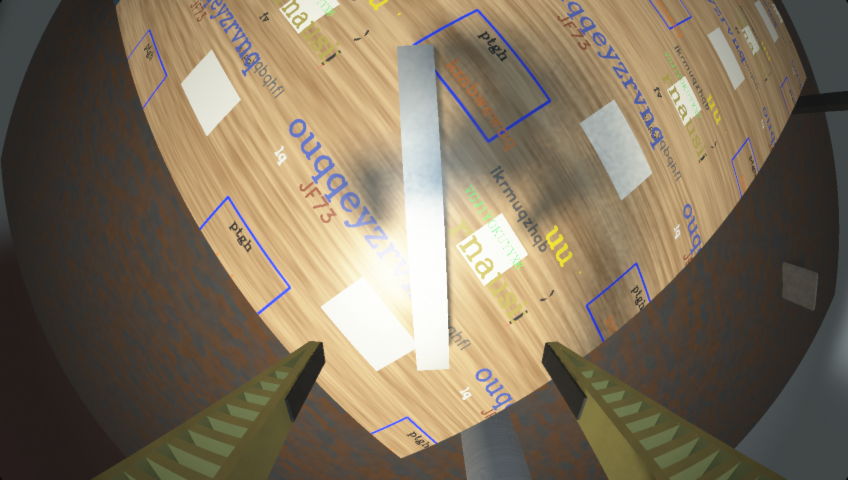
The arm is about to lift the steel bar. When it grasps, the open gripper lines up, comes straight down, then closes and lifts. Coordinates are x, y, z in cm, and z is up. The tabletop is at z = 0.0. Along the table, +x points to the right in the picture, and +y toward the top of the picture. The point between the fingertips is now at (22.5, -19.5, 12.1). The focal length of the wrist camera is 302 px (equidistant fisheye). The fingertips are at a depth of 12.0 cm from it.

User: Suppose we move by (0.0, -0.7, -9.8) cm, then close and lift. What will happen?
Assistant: It swings in the fingers, since they grip too far from its center of mass.

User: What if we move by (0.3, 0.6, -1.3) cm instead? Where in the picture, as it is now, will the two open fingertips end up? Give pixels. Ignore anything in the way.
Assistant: (337, 326) and (541, 326)

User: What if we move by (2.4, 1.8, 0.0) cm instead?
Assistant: (376, 316) and (596, 310)

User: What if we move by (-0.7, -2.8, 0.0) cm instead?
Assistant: (319, 398) and (520, 401)

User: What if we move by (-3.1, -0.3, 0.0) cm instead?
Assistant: (265, 350) and (475, 362)

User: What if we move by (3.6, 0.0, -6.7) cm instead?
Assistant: (411, 299) and (556, 297)

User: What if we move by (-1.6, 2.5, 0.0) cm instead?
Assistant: (283, 297) and (515, 302)

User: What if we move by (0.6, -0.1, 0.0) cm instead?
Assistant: (337, 354) and (554, 352)

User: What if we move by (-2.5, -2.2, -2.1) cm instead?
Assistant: (297, 363) and (476, 371)
